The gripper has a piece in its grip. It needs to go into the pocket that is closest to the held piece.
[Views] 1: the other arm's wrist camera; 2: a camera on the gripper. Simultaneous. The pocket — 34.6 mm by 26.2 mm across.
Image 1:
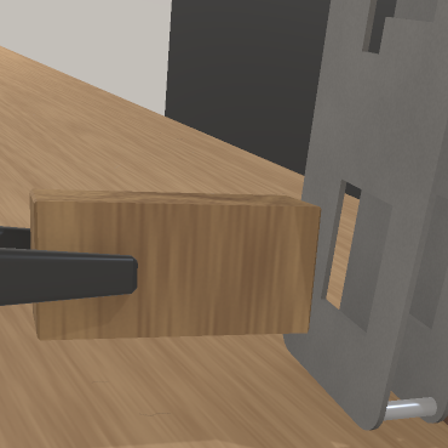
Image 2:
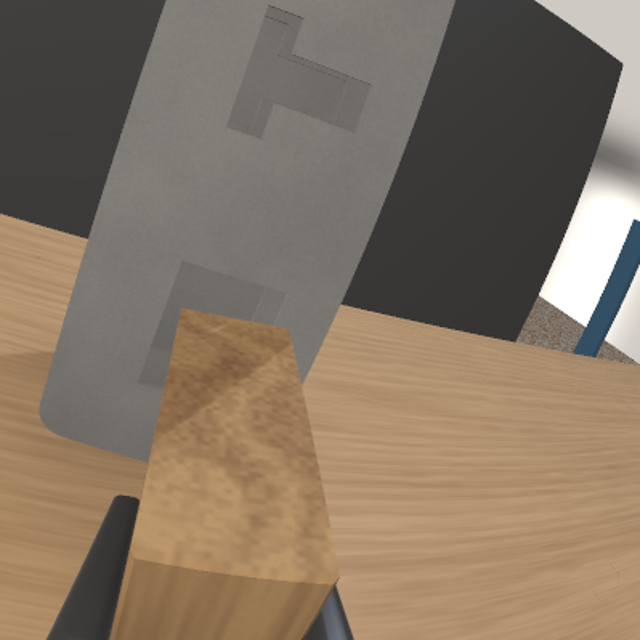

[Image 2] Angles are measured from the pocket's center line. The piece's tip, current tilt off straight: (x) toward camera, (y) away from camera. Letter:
y

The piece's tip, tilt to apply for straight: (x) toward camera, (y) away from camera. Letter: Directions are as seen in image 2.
x

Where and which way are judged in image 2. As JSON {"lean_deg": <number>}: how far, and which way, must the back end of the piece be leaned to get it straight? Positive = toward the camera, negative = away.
{"lean_deg": -2}

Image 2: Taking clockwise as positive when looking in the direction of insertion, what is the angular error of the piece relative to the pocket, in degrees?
-8°

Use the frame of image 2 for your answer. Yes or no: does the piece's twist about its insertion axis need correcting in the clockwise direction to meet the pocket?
Yes

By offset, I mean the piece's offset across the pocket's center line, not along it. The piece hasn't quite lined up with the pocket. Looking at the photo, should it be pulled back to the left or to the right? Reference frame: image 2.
It should be pulled back to the left.

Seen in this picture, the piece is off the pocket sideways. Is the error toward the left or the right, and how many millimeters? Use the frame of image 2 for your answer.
Toward the right, 1.2 mm

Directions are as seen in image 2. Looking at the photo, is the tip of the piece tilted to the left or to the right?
To the right.

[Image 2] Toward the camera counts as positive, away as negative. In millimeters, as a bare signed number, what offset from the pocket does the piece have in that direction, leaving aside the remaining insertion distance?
-1.1

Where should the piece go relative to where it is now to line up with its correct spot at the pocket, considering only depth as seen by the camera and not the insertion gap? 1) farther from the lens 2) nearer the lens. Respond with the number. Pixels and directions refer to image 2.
2
